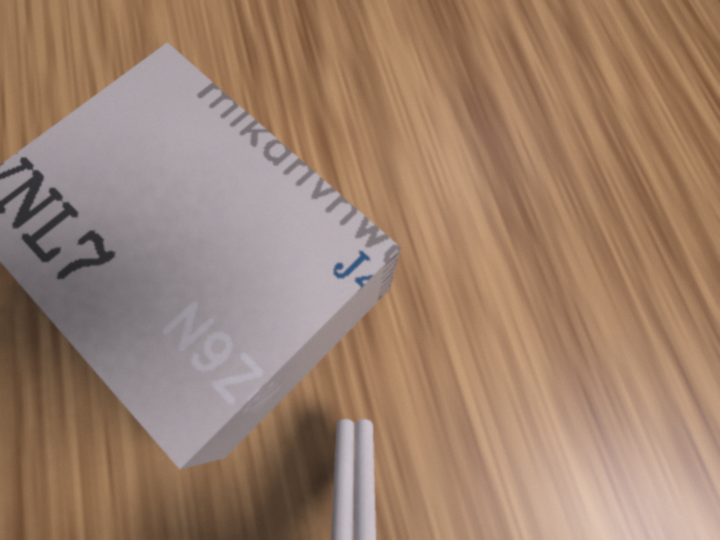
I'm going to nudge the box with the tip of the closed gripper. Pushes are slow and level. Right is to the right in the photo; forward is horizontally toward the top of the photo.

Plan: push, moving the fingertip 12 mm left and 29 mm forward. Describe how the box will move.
It slides, and turns counterclockwise by about 10° (seen from above).
